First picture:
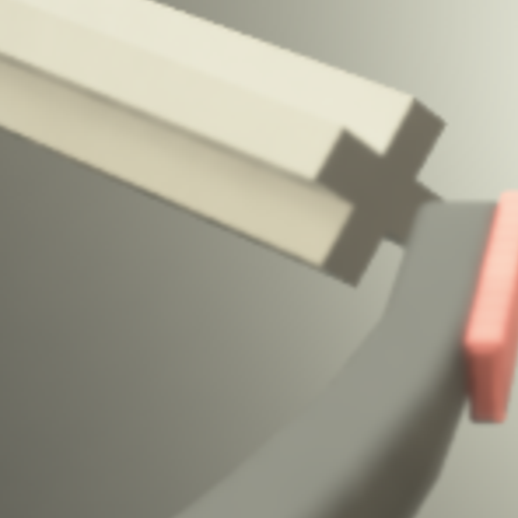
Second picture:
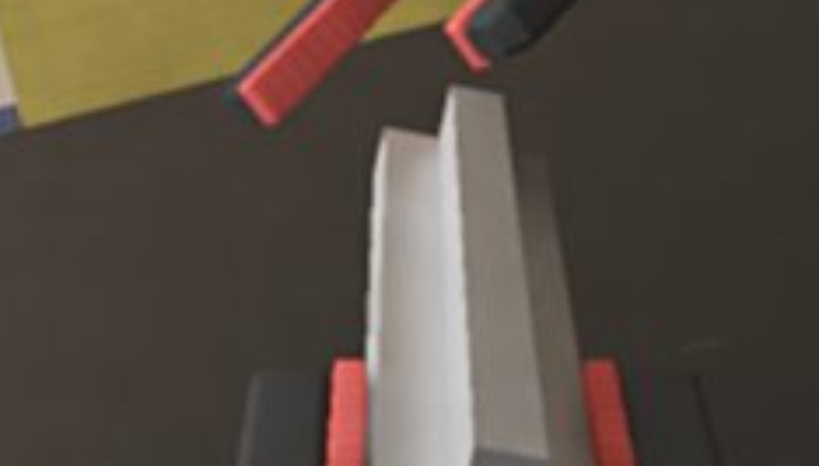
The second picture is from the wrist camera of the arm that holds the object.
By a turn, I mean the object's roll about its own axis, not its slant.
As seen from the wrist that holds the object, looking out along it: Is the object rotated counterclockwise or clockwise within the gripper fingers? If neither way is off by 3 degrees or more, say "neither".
Clockwise

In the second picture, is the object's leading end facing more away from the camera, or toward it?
Away
